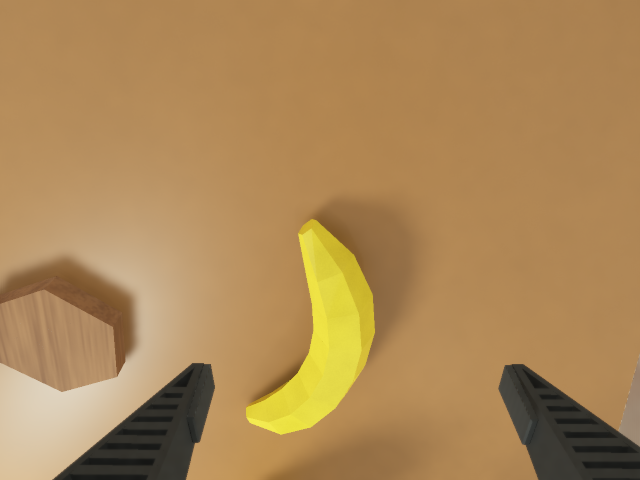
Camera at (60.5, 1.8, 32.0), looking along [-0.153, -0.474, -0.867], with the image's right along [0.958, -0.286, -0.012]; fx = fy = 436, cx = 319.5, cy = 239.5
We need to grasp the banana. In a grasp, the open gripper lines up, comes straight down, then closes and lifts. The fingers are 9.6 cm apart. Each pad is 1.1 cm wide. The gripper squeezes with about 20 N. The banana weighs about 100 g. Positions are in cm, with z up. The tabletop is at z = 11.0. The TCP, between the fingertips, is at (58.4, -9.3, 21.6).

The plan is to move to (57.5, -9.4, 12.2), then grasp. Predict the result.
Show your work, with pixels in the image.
Open fingertips: (240, 243) and (423, 243)
Their height above the table: 1.2 cm
Way in: clear.
The fingers overlap it by 0.9 cm from their tips.
They meet a corner or a slope.
That's too steep for friction to hold.
Answer: It slips out of the fingers as they lift.
